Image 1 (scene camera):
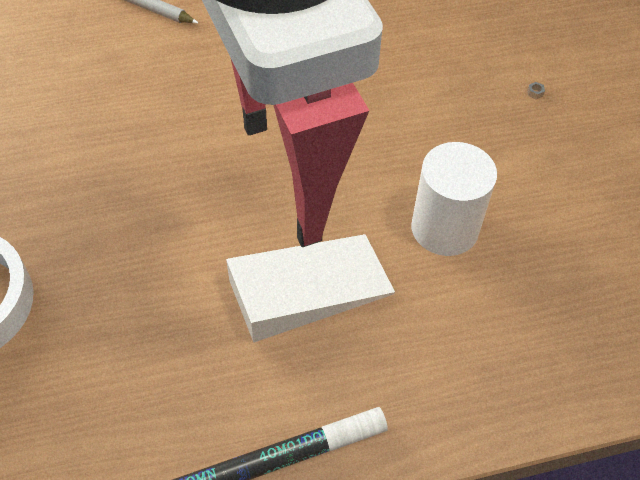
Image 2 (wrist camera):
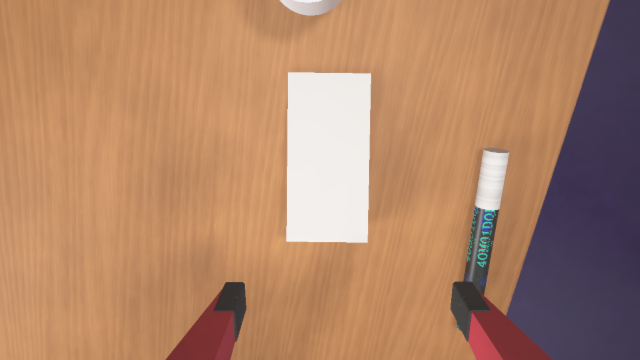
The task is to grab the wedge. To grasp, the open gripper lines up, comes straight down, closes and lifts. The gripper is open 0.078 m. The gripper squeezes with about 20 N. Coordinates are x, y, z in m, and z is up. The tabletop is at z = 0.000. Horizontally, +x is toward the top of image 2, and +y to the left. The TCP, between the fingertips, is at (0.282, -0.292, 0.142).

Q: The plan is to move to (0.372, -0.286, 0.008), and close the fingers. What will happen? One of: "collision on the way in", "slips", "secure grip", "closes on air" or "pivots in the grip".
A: closes on air
